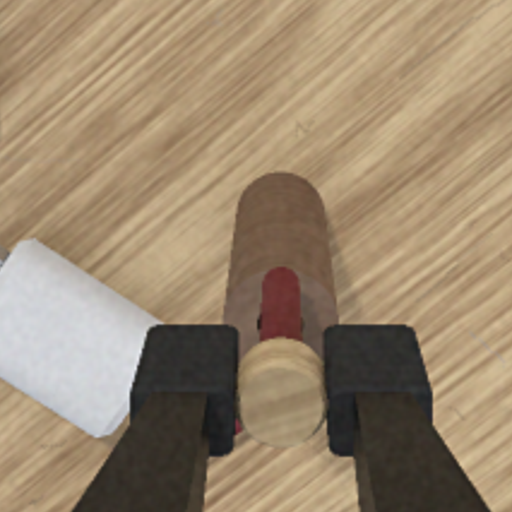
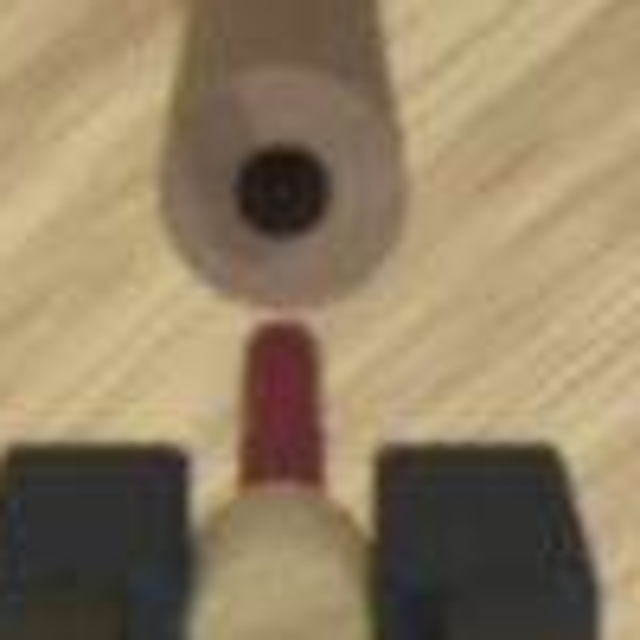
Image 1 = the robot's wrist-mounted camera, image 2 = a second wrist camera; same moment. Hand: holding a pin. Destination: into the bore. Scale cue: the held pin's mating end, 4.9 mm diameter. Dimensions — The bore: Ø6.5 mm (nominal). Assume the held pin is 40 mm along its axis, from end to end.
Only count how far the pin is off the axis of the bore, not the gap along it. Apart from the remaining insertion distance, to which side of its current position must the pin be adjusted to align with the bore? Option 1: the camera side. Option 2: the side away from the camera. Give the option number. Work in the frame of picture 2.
1
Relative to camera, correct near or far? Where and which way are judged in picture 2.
Near
